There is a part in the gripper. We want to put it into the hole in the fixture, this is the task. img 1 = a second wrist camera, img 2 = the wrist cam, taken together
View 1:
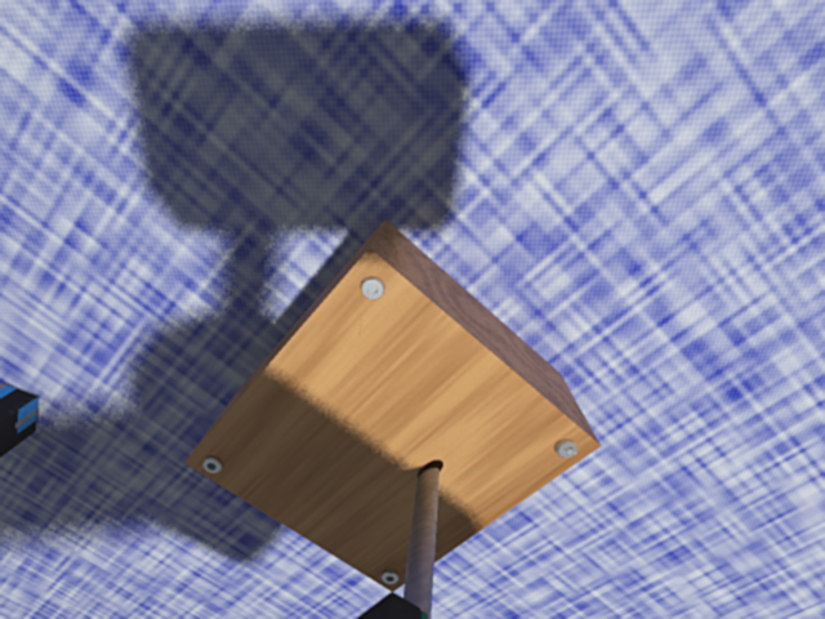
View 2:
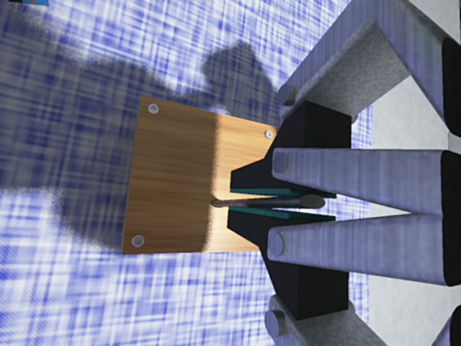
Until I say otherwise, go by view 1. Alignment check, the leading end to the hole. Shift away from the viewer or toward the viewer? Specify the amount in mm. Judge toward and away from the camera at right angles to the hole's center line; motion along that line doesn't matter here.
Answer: 0.5 mm toward
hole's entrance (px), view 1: (430, 470)
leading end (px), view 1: (428, 476)
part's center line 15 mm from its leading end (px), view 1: (422, 534)
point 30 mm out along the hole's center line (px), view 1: (430, 602)
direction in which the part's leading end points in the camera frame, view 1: [0.12, -0.41, 0.90]
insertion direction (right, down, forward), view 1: [0.05, -0.39, 0.92]
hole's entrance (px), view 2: (218, 203)
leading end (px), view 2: (218, 203)
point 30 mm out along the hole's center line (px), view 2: (250, 206)
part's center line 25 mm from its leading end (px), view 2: (240, 203)
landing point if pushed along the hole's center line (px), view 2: (217, 203)
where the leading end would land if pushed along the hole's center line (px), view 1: (428, 471)
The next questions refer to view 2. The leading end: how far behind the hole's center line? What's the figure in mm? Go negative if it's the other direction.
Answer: -0.7
